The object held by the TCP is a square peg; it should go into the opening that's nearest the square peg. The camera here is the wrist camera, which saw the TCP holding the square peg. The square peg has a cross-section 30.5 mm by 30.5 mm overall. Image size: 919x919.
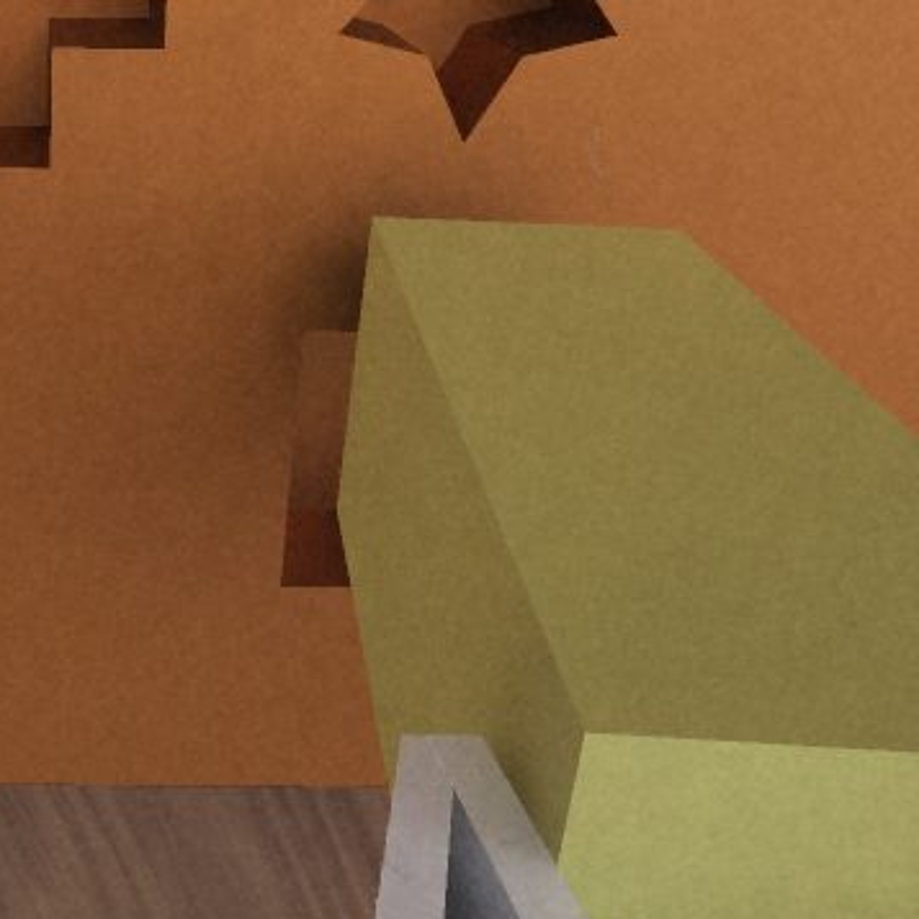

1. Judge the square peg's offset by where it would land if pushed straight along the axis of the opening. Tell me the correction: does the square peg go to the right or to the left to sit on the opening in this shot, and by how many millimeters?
To the left, 2.4 millimeters
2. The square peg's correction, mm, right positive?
-2.4 mm
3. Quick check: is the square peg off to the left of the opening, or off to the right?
It's off to the right.
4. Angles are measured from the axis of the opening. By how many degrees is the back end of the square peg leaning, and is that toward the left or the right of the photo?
5°, toward the left.
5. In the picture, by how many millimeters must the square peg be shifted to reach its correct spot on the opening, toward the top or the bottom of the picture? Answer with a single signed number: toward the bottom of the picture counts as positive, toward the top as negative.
+16.3 mm
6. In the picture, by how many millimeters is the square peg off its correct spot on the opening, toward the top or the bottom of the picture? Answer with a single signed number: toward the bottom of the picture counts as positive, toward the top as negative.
-16.3 mm
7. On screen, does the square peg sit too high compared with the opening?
Yes
